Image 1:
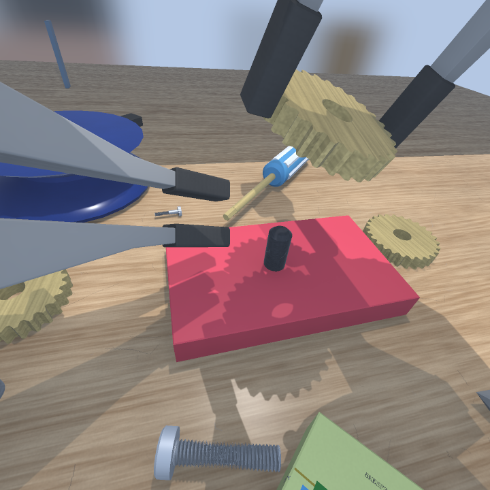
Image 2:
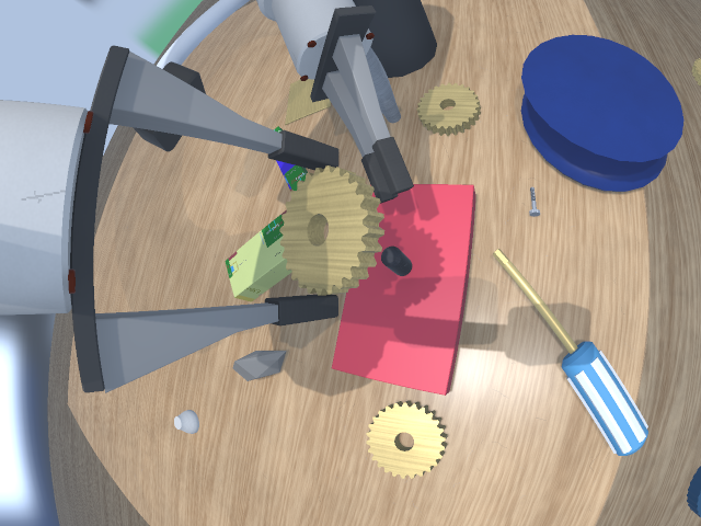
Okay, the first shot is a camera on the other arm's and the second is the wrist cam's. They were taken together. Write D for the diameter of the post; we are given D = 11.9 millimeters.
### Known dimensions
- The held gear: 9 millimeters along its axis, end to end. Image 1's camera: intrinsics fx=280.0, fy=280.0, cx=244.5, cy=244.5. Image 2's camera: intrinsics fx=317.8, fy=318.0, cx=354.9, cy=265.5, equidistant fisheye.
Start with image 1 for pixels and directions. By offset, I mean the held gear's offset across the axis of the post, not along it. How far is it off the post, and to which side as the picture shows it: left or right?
7.2 mm to the right
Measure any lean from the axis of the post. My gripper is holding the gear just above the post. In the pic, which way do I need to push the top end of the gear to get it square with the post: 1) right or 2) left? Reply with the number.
2
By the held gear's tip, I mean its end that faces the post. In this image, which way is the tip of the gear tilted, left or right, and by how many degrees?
Left, 21 degrees
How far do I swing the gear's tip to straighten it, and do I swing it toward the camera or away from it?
5°, toward the camera
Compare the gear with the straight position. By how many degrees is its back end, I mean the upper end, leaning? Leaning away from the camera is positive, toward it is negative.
-5°
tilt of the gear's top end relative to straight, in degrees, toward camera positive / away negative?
+5°
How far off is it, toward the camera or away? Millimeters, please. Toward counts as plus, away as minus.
+2.2 mm
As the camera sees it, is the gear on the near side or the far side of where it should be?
the near side
